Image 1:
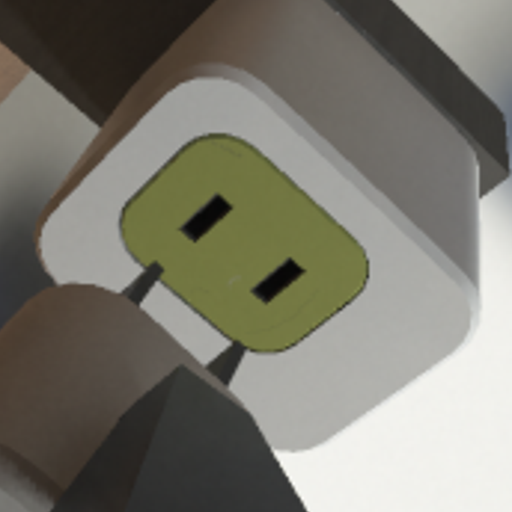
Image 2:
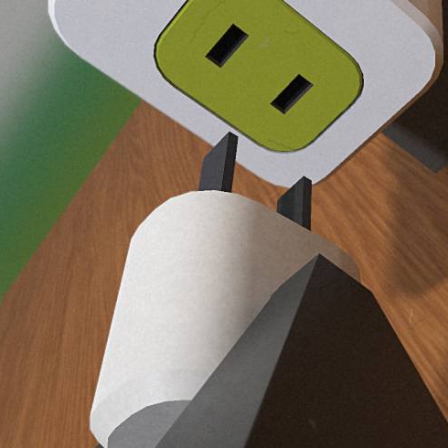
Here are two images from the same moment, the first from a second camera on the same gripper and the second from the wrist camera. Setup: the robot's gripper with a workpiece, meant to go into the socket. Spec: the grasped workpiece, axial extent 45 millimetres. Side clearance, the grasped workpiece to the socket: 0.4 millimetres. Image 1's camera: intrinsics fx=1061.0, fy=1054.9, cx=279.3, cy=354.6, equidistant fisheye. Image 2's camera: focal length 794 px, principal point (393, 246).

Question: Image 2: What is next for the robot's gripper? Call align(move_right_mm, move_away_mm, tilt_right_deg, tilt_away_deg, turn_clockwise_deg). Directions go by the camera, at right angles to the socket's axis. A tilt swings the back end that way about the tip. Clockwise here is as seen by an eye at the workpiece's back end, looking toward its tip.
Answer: align(-3.5, -2.1, -6, -3, 0)
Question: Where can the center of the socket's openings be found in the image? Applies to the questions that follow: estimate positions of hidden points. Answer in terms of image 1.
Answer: (242, 249)
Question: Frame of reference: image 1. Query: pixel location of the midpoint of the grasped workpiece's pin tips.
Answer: (184, 318)
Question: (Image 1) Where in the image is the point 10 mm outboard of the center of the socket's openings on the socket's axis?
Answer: (227, 290)
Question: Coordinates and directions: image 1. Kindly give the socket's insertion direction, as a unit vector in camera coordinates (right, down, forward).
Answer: [0.15, -0.58, 0.80]
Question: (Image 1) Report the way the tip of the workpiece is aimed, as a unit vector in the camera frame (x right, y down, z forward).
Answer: [0.22, -0.51, 0.83]
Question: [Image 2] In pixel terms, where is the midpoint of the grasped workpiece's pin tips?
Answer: (258, 167)
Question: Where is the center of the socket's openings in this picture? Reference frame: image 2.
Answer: (259, 70)
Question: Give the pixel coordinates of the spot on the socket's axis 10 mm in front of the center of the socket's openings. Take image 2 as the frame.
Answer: (249, 105)
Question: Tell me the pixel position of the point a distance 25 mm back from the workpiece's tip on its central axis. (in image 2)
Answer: (246, 306)
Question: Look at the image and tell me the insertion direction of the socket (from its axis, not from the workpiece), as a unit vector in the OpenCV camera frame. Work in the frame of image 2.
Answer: [0.03, -0.68, 0.73]
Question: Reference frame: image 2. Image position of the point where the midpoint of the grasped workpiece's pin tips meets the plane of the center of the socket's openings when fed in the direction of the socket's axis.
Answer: (278, 87)
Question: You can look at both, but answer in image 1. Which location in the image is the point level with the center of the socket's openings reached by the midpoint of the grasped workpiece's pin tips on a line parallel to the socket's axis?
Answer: (221, 227)
